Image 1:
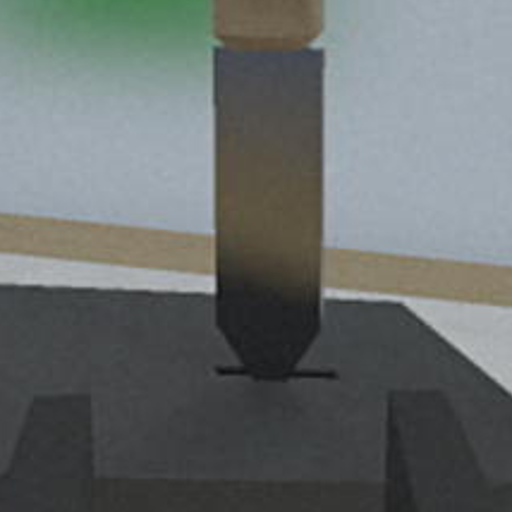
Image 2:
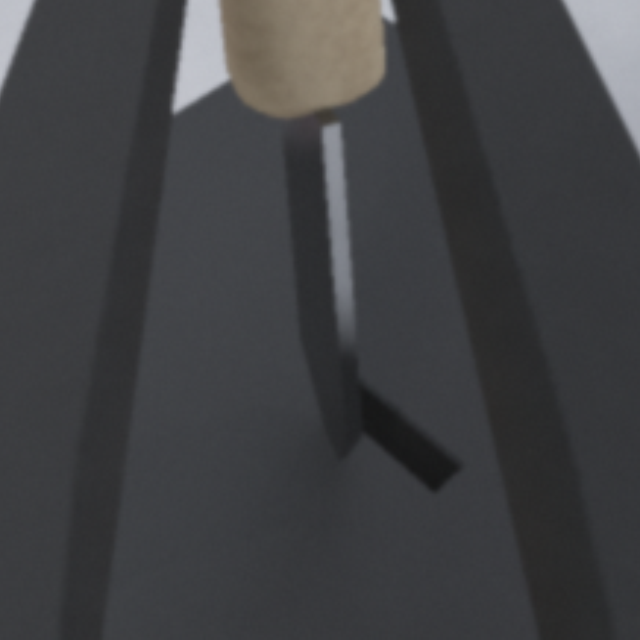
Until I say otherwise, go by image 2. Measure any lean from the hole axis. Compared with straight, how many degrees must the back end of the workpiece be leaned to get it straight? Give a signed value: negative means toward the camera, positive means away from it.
-3°
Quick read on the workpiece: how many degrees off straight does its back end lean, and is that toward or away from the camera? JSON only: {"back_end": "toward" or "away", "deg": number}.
{"back_end": "away", "deg": 3}
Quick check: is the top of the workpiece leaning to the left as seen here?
Yes.
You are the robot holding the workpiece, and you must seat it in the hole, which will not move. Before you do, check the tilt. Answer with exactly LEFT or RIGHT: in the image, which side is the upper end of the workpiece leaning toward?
LEFT
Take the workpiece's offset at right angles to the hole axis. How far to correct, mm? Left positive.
-5.8 mm
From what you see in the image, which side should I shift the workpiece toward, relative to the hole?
The right
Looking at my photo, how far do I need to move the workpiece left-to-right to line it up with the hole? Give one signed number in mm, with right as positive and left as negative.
+5.8 mm
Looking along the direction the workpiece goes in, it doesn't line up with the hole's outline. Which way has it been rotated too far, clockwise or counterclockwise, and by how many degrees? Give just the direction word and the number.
clockwise 25
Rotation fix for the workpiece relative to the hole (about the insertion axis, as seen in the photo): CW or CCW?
CCW
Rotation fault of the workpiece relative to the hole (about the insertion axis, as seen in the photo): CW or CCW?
CW
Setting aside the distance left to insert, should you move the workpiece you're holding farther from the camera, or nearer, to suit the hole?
Farther
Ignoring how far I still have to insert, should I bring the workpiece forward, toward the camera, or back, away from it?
I should bring it back.
